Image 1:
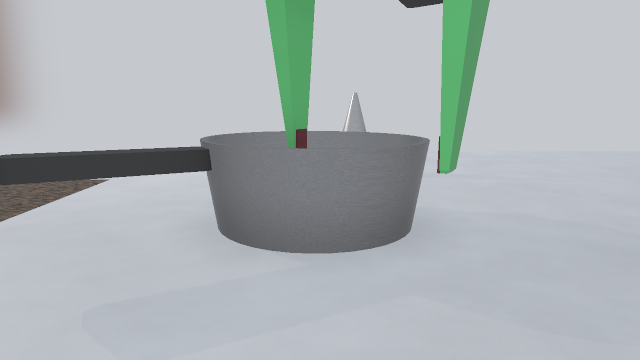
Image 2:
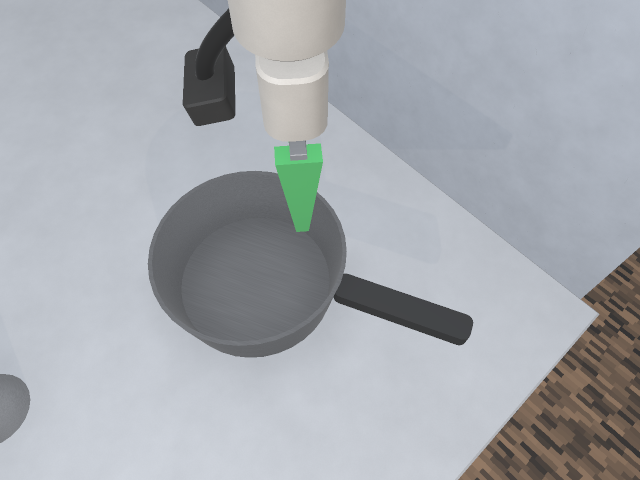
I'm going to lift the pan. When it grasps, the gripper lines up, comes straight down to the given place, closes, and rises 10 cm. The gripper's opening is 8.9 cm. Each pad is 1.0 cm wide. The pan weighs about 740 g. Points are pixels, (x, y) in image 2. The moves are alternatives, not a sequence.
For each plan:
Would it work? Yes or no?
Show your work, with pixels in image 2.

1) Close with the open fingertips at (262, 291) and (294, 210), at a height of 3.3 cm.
Way in: a finger hits the pan at (300, 193).
Answer: No

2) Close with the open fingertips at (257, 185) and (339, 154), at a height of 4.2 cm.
Way in: a finger hits the pan at (254, 172).
Answer: No
